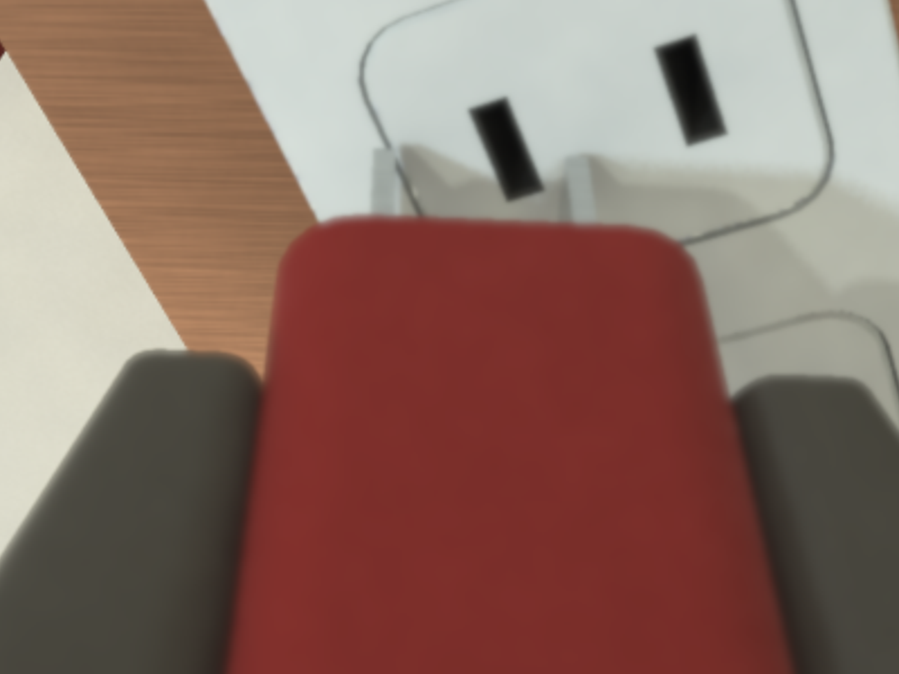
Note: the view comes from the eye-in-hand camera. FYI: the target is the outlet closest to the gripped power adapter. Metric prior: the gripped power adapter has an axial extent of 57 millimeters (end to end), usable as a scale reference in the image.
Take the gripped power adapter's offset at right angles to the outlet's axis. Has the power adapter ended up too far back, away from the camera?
Yes

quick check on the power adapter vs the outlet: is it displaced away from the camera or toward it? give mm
away from the camera, 4.7 mm

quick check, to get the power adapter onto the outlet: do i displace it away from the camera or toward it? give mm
toward the camera, 4.7 mm

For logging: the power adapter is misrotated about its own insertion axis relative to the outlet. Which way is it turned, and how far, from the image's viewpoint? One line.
clockwise 25 degrees

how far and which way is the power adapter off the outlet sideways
7.7 mm left

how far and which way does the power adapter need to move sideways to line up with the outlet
7.7 mm right

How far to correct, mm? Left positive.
-7.7 mm

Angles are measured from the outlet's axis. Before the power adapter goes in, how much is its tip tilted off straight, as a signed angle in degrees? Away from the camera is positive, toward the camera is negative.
+3°

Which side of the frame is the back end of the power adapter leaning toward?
Right

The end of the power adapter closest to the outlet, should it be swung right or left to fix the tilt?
It should be swung right.
